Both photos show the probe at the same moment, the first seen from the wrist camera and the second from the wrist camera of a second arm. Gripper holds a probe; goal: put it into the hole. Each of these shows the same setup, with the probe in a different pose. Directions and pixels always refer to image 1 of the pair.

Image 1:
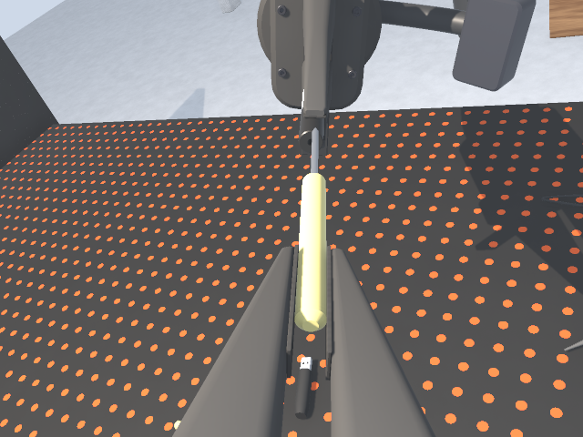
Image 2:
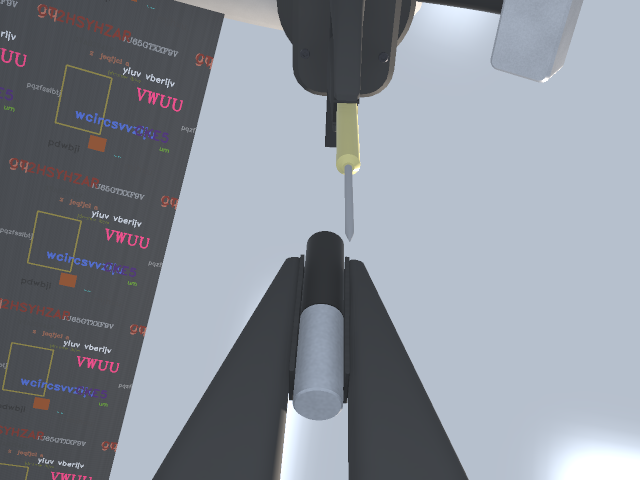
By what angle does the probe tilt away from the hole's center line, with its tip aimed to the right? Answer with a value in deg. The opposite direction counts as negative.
0
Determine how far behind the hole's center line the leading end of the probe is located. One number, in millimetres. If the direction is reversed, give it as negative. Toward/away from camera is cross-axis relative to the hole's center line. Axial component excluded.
-6.0
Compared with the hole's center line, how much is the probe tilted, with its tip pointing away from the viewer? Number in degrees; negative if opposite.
0
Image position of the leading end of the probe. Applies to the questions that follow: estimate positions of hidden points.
[315, 127]
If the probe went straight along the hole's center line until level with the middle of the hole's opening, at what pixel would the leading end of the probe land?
[315, 127]
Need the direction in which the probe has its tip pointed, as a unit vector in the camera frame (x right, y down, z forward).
[0.05, -0.58, 0.81]
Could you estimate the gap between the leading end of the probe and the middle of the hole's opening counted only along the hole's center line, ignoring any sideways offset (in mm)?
0.2

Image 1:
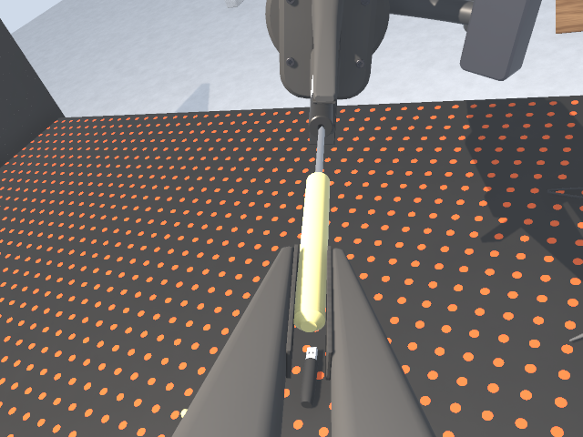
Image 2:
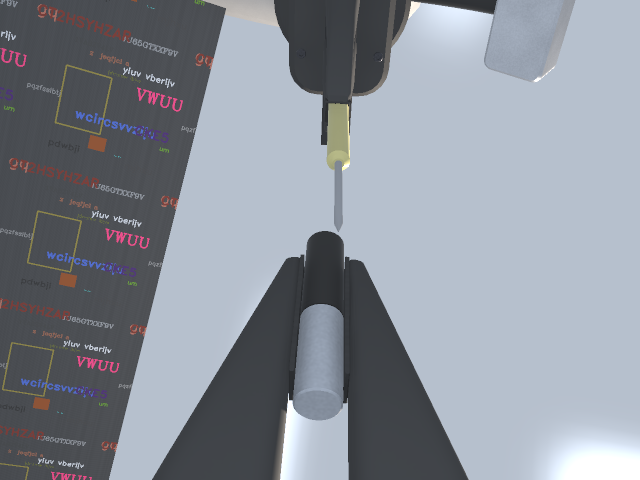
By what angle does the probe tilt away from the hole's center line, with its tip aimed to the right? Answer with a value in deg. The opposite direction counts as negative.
+1
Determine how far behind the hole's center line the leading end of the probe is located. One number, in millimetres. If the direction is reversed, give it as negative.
-3.1
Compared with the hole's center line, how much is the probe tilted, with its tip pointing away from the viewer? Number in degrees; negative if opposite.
-1
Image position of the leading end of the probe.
[321, 126]
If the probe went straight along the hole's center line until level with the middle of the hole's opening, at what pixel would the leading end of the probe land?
[322, 119]
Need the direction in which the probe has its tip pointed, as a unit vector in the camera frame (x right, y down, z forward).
[0.07, -0.59, 0.80]
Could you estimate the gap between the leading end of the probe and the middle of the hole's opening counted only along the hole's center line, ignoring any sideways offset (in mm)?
5.6

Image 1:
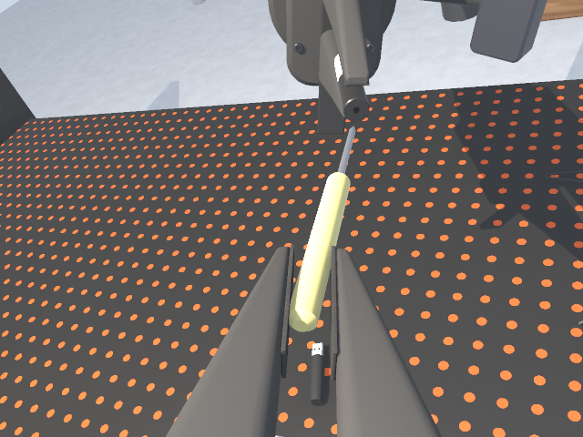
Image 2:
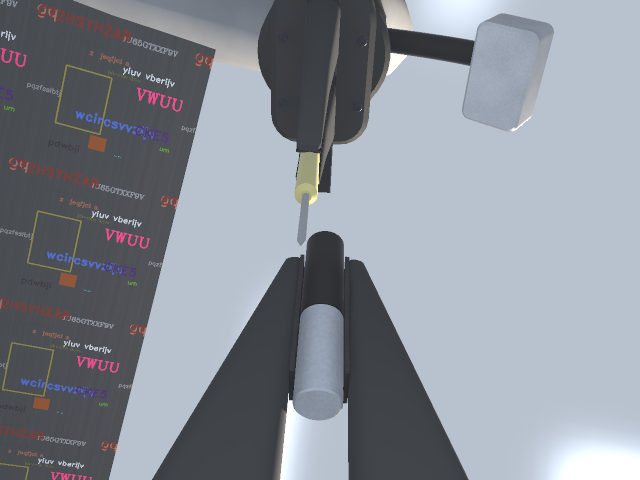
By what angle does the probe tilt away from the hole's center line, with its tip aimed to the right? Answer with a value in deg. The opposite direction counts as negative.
+12
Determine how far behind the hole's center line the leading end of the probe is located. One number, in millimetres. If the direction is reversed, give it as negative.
+5.7
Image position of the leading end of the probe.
[353, 126]
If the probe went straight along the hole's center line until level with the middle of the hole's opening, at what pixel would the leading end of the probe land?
[353, 126]
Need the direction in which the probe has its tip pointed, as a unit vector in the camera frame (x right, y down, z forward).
[0.21, -0.59, 0.78]
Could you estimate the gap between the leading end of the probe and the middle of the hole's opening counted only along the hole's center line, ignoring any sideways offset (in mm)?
0.2
